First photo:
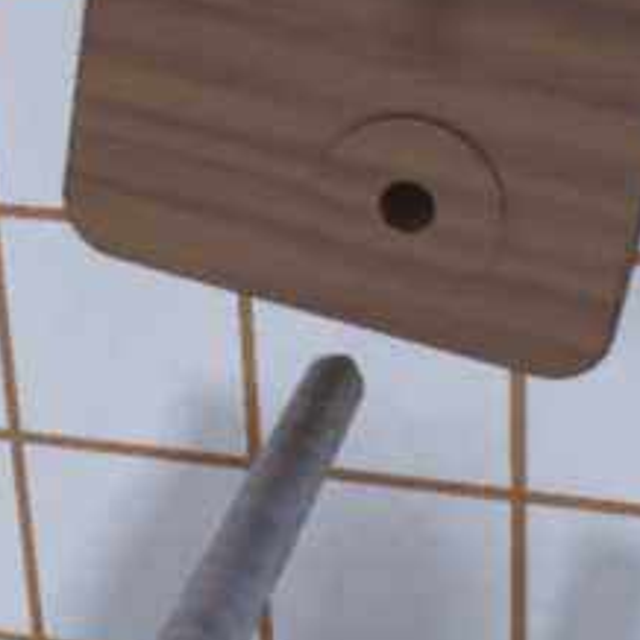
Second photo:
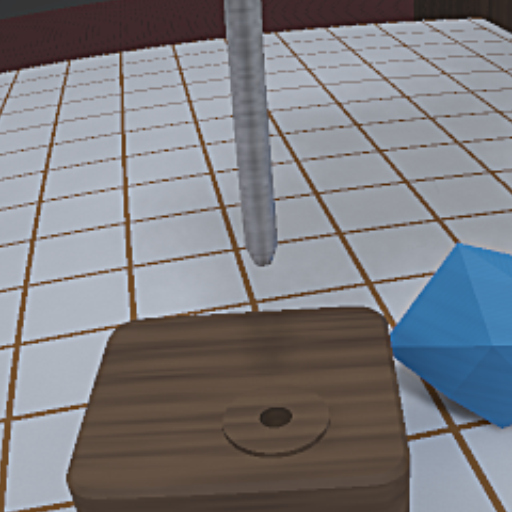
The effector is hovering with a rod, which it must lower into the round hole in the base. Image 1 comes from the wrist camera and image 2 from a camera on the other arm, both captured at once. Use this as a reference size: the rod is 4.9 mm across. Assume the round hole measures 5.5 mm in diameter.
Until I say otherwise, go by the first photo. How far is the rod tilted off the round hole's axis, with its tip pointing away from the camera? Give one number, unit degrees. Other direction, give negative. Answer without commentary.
5

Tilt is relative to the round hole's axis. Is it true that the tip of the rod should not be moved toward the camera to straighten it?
No

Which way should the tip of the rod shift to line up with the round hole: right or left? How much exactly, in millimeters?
0.6 mm left

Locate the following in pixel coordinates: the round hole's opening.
(406, 207)

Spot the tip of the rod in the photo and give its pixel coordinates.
(342, 368)

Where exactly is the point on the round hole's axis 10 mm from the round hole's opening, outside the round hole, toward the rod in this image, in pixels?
(386, 253)

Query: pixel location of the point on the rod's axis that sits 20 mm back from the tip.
(277, 494)

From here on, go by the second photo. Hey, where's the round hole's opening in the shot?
(275, 417)

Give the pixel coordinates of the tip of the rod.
(263, 262)

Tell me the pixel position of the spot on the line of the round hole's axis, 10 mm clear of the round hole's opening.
(270, 369)

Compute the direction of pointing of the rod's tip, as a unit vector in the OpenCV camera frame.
[0.02, 0.86, 0.51]

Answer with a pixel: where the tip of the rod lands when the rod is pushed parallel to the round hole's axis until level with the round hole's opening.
(278, 418)

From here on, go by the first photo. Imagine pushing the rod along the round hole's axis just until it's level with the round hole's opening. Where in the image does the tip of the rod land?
(411, 211)
